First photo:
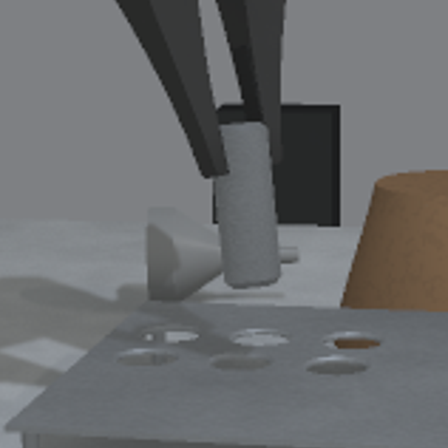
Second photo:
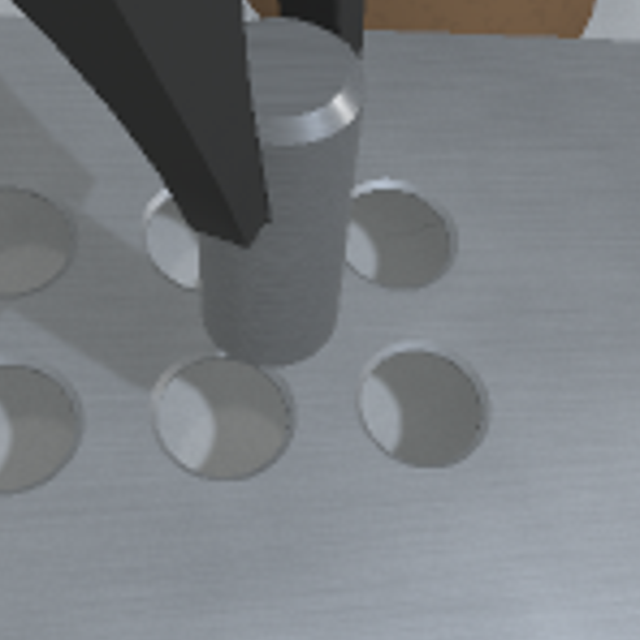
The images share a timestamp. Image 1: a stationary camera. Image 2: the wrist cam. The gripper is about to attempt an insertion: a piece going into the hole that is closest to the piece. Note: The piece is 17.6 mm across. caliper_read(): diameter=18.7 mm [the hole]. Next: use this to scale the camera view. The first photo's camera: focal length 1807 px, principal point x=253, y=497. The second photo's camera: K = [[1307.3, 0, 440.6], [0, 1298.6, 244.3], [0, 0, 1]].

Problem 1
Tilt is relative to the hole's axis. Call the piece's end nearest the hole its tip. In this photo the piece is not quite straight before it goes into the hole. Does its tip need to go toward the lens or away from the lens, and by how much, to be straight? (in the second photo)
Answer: Away from the lens, 3°
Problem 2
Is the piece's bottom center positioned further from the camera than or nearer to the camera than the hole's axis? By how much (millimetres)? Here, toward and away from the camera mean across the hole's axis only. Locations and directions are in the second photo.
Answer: further, 4.5 mm
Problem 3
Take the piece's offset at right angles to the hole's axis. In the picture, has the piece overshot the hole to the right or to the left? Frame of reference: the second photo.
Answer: It has overshot to the right.
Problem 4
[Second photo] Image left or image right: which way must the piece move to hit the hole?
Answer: Image left
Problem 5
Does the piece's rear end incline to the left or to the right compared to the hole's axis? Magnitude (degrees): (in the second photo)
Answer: left, 8°
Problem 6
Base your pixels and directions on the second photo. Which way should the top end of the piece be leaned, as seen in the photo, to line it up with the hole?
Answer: Right
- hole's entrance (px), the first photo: x=240, y=361
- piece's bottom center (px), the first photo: x=253, y=285
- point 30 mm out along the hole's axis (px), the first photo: x=238, y=264
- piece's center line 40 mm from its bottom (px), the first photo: x=239, y=152
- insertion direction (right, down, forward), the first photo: [0.01, 0.94, 0.34]
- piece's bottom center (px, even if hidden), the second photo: x=269, y=317
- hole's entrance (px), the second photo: x=223, y=412
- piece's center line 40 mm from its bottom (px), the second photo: x=278, y=118
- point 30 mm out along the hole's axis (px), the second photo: x=251, y=317
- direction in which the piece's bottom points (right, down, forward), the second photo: [-0.13, 0.57, 0.81]
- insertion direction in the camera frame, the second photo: [-0.25, 0.50, 0.83]
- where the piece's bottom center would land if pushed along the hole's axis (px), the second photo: x=247, y=389
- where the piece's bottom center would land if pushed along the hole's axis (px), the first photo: x=254, y=358
